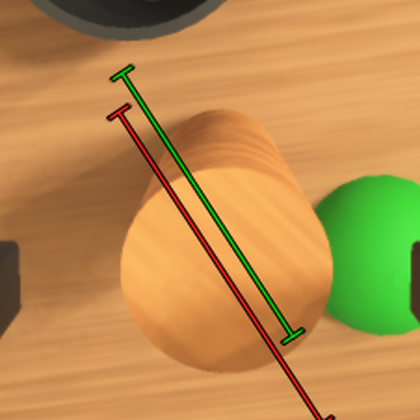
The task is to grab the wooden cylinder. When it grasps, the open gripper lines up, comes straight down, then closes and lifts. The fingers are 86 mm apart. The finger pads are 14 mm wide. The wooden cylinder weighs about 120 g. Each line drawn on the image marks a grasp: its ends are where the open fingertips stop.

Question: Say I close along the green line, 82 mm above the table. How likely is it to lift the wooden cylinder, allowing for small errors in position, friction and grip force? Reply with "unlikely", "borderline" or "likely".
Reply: likely
